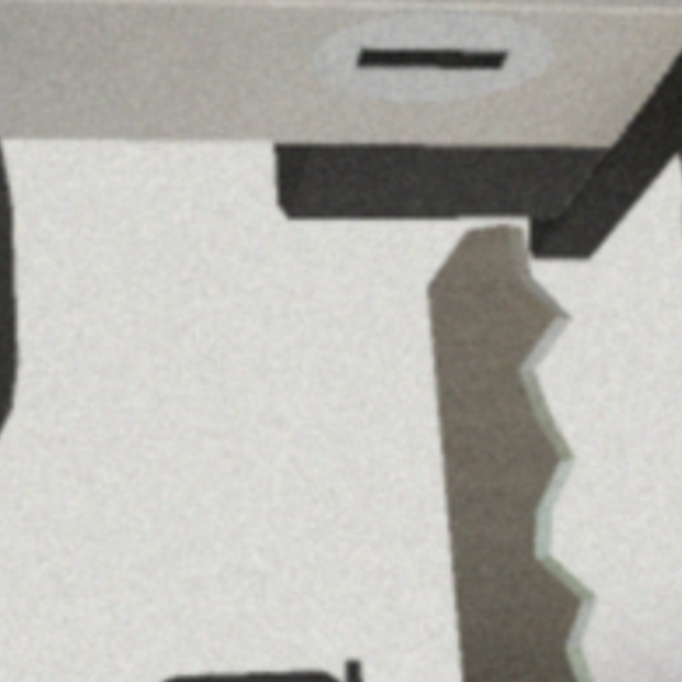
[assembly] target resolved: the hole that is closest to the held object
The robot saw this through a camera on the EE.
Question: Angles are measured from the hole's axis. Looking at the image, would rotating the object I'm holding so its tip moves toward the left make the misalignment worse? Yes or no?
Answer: Yes
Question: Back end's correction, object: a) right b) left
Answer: b
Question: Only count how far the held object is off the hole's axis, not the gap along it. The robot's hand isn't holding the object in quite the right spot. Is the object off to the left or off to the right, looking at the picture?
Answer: It's off to the right.
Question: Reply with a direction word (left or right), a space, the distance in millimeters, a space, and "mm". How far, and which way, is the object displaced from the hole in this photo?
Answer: right 3.4 mm
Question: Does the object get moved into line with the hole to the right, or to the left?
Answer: left
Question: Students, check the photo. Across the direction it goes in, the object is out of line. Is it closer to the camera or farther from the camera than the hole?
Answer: Farther
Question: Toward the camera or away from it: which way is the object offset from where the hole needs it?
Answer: Away
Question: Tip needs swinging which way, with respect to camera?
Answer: Away from the camera.
